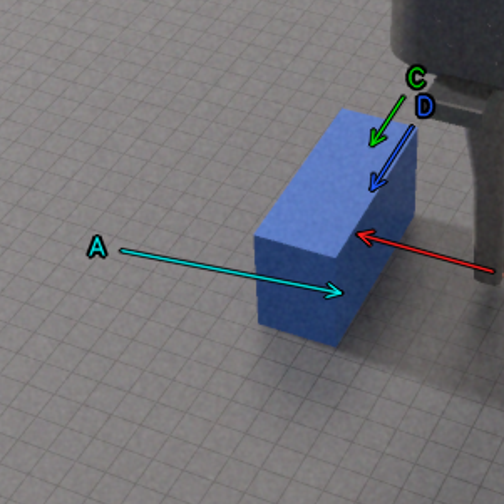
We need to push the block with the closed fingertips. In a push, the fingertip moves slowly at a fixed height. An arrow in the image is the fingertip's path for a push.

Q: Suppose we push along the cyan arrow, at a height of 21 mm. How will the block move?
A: It slides, and turns counterclockwise by about 40° (seen from above).
